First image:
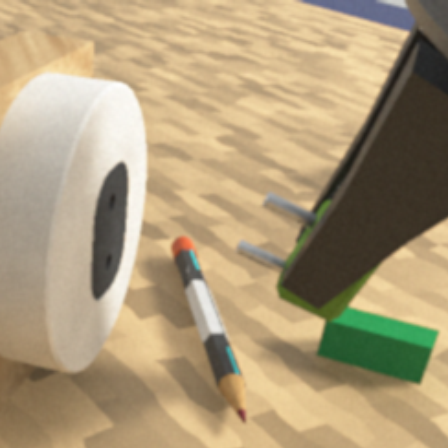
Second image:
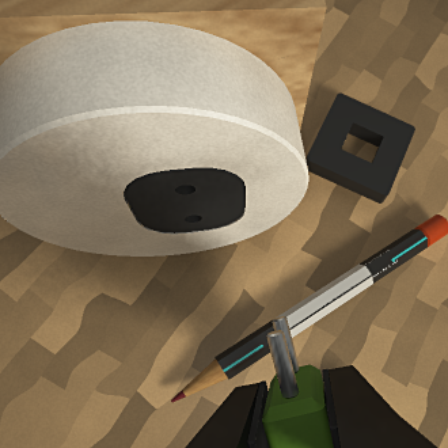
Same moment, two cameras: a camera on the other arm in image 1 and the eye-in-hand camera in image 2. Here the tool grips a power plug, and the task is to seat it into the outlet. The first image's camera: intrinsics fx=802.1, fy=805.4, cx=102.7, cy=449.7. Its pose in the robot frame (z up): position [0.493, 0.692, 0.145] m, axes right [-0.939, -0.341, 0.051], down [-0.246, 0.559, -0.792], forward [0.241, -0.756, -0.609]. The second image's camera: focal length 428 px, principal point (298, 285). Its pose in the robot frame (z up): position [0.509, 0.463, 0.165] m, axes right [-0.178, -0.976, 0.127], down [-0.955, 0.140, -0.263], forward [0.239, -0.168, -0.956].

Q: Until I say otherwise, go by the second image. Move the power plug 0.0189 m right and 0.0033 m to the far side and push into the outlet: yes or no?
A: No. That move goes the wrong way. Swing the power plug's tail end 6.3 degrees left and 19.0 degrees to the near side, pivoting on its tip. Twist it 12.3 degrees clockwise, as seen from its tail end. Shift the power plug 0.0189 m left and 0.0033 m to the far side. Then guide it straight in.

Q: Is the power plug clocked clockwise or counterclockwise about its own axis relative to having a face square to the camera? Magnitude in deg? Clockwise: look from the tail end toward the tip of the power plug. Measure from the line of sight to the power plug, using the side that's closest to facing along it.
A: 6.2 degrees counterclockwise

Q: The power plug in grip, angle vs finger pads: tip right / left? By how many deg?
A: 2.6 degrees left
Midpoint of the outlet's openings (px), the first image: (110, 232)
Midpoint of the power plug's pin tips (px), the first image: (250, 222)
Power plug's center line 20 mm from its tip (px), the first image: (308, 250)
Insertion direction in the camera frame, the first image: [-0.94, -0.25, 0.24]
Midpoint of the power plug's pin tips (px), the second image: (277, 324)
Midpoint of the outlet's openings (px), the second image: (189, 205)
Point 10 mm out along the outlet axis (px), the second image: (193, 237)
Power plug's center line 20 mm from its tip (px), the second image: (295, 394)
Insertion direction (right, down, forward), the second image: [-0.18, -0.95, 0.24]
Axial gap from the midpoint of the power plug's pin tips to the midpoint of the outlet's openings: 0.0390 m
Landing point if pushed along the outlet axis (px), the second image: (254, 192)
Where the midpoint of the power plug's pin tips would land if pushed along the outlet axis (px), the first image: (130, 200)

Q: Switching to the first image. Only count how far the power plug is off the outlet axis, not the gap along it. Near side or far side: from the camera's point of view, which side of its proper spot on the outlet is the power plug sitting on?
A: Far side

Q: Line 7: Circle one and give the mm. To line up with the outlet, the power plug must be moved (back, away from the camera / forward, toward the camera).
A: Forward, toward the camera, 16.0 mm
